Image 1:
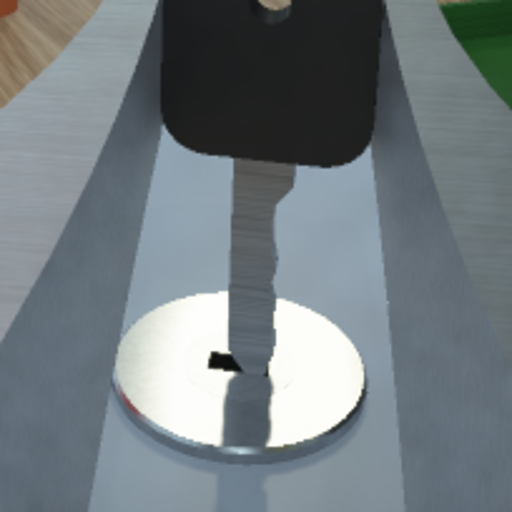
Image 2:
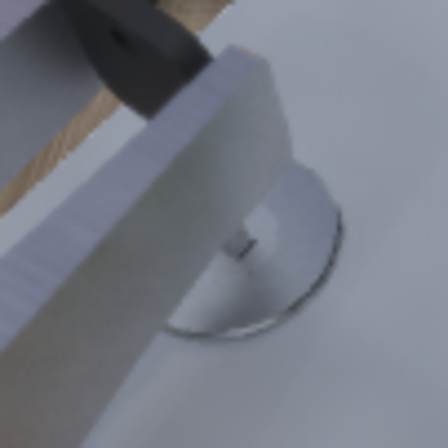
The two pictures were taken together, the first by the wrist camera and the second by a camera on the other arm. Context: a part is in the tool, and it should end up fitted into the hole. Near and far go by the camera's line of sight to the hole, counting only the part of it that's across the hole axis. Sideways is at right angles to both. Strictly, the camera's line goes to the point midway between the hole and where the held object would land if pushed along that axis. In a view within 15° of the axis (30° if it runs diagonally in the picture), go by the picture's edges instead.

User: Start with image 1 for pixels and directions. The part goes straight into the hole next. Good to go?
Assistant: Not yet. Move the part 2 mm left and 1 mm away from the camera. Then push it straight in.

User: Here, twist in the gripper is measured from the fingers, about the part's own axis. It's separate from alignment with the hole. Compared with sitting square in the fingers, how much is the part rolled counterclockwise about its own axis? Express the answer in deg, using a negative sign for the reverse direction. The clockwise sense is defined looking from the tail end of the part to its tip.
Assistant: -6
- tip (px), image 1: [256, 368]
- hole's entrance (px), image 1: [238, 363]
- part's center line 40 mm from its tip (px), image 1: [271, 26]
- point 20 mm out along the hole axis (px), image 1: [245, 202]
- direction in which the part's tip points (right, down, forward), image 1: [-0.01, 0.94, 0.34]
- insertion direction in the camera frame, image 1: [-0.01, 0.94, 0.34]
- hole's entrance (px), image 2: [229, 239]
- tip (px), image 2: [237, 249]
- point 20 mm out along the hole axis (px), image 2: [186, 145]
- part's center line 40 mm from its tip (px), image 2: [144, 48]
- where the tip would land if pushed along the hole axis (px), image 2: [237, 249]
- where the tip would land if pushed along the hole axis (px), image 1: [256, 369]
